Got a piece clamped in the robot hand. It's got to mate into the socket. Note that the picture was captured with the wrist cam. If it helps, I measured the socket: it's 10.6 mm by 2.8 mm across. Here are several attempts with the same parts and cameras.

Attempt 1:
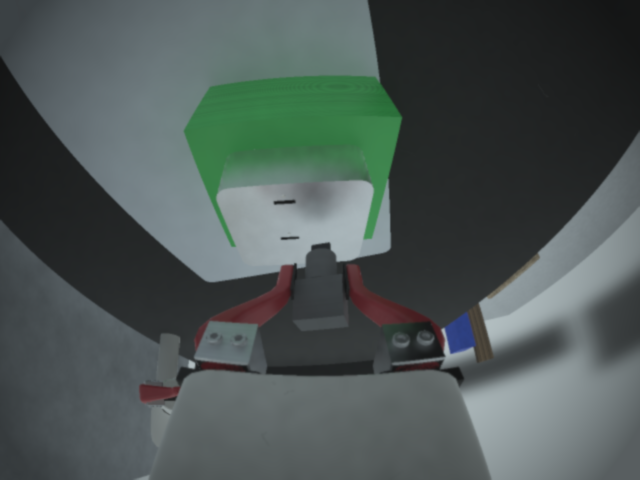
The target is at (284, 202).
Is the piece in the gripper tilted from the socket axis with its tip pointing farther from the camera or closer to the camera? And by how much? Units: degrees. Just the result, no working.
farther, 5.1°

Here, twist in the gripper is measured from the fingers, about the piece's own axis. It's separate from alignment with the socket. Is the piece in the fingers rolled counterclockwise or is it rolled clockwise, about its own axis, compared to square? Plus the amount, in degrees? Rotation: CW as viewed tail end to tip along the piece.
counterclockwise, 14.3°

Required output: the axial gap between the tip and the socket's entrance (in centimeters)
1.00 cm

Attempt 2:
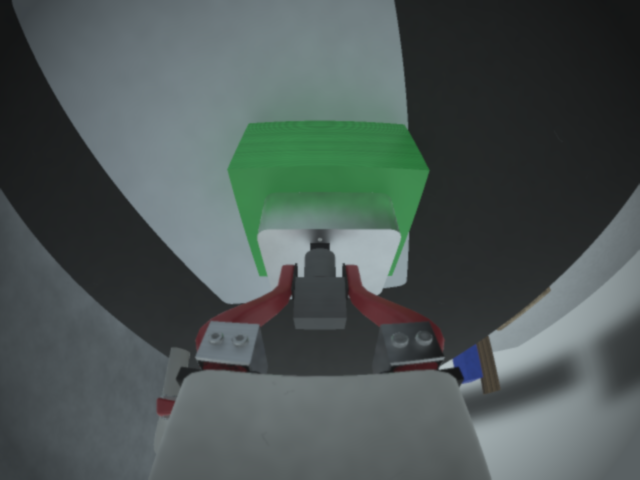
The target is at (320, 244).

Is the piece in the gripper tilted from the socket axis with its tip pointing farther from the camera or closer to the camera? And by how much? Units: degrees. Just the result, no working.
0.0°

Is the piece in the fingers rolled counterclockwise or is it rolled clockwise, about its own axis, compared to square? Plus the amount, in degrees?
0.0°

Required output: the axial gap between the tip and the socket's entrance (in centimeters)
0.01 cm

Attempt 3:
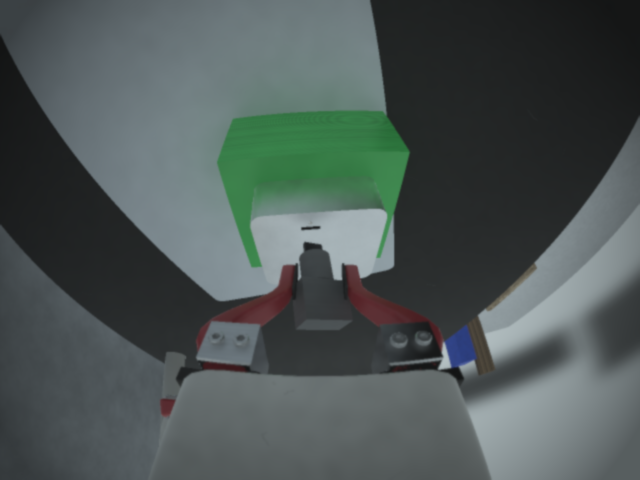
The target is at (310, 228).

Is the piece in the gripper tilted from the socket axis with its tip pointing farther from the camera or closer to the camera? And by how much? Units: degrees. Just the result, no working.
closer, 2.6°

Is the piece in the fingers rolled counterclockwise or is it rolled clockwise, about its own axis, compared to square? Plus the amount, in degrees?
clockwise, 25.1°

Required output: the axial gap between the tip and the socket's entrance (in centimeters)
1.12 cm

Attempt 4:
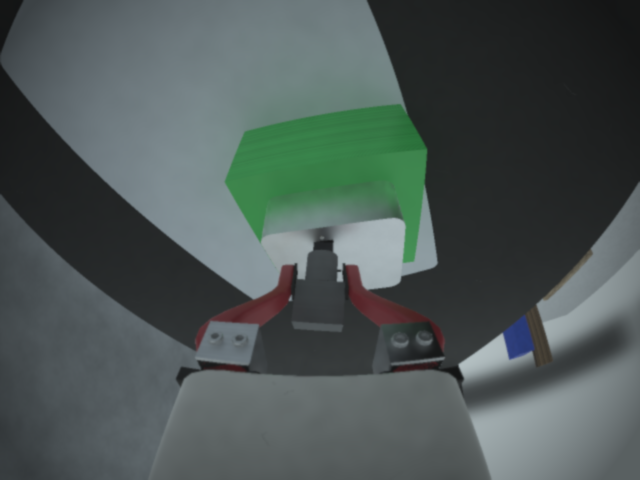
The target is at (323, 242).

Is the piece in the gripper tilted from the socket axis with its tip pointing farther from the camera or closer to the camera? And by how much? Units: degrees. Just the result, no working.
closer, 5.0°

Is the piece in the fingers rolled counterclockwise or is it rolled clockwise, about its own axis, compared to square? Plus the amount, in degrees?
counterclockwise, 0.1°

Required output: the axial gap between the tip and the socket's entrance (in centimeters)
0.06 cm

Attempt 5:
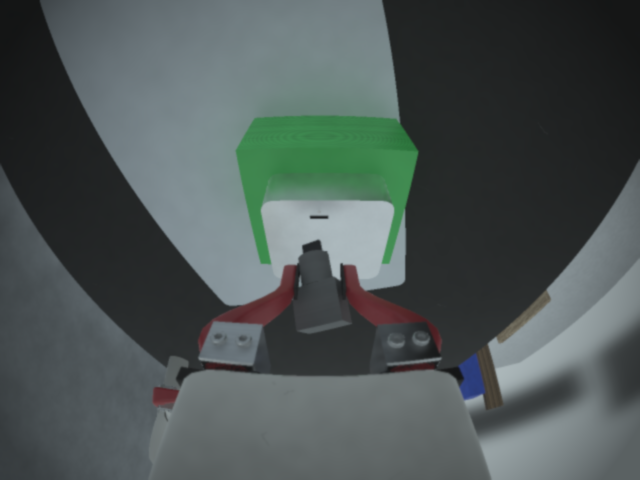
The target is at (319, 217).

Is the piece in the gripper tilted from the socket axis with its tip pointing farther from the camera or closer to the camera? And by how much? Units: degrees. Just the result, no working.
closer, 14.7°

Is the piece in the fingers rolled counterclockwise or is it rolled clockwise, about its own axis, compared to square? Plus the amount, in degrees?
counterclockwise, 24.3°

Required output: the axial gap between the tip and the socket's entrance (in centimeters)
1.92 cm

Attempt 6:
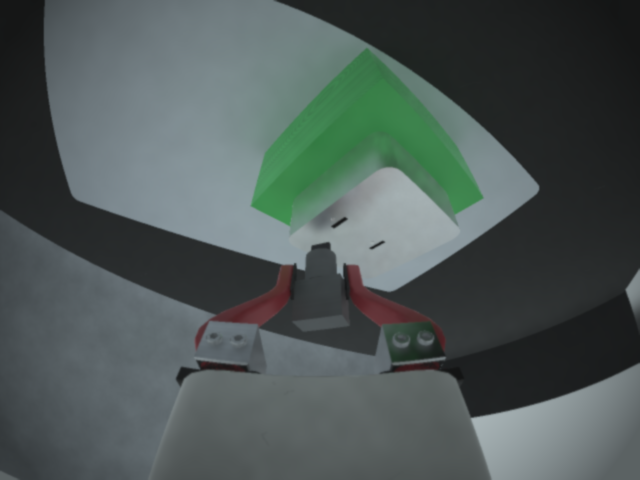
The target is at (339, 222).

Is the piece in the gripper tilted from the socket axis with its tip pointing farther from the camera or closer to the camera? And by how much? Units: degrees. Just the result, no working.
farther, 4.4°

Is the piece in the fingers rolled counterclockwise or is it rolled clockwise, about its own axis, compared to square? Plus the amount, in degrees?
counterclockwise, 18.8°

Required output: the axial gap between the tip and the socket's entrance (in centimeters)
0.60 cm

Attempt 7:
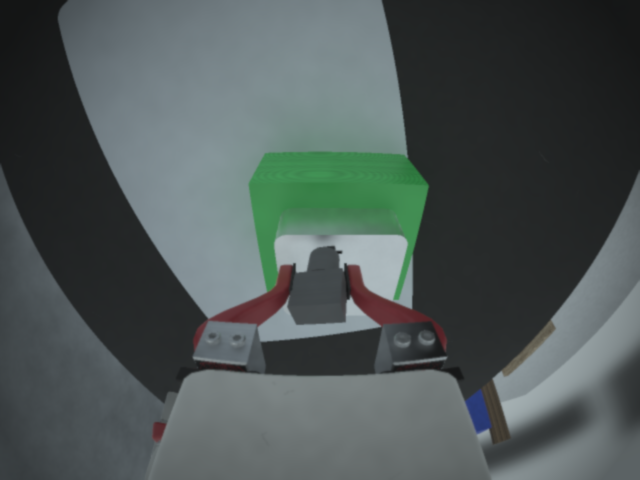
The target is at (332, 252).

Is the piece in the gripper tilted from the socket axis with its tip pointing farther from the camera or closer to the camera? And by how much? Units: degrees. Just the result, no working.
closer, 0.1°

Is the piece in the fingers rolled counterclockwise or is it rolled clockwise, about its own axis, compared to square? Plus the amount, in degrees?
counterclockwise, 13.3°

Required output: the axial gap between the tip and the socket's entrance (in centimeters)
0.45 cm

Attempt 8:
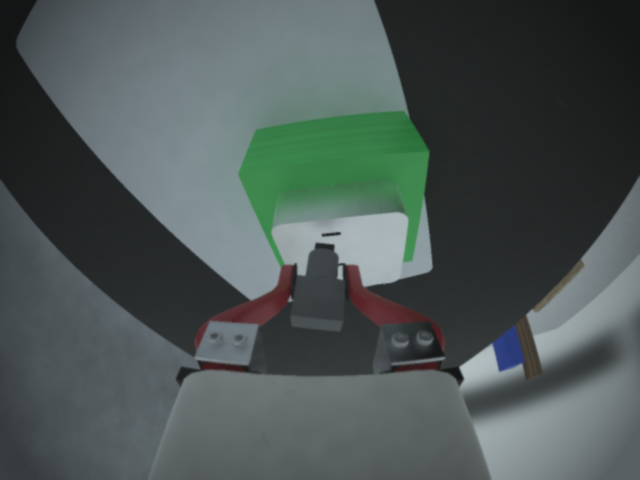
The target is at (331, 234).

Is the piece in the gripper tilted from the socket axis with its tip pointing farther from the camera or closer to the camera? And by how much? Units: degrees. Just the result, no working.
closer, 0.7°

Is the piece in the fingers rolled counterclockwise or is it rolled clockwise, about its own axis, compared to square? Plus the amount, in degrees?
clockwise, 2.5°

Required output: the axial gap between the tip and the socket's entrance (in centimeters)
0.87 cm
